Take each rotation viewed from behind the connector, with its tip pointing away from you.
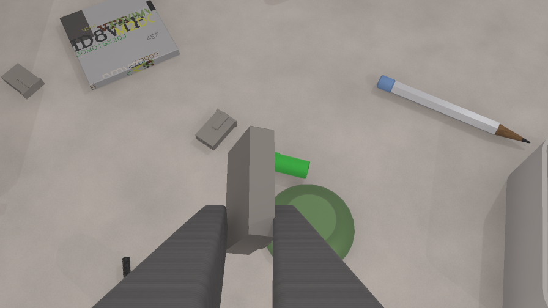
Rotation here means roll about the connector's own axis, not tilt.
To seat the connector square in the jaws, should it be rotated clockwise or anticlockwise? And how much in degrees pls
23° anticlockwise
